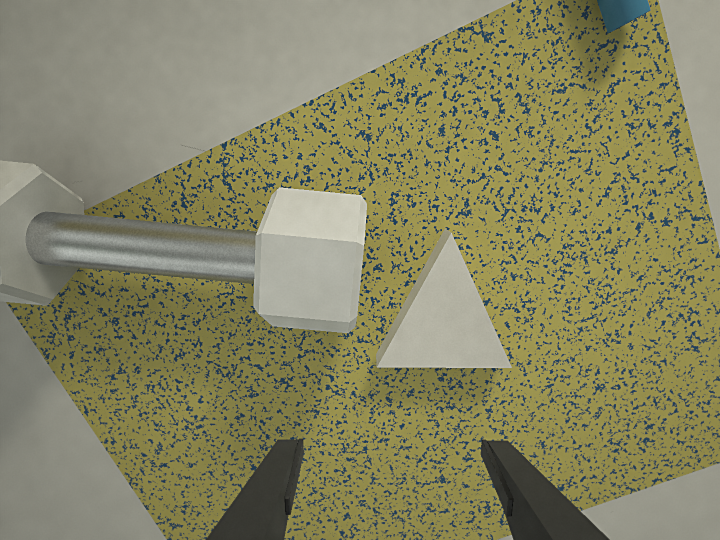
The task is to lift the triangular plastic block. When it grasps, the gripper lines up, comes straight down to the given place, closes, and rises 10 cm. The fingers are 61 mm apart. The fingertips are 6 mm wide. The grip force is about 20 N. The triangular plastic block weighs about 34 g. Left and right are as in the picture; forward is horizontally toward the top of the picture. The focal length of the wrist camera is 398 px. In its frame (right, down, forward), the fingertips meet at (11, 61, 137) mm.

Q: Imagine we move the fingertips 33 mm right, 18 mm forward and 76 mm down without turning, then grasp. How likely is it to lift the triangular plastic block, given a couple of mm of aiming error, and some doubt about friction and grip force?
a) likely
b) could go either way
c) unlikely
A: b

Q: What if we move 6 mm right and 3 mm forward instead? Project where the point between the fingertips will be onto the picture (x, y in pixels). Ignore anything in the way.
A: (410, 437)

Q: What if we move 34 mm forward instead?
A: (394, 355)
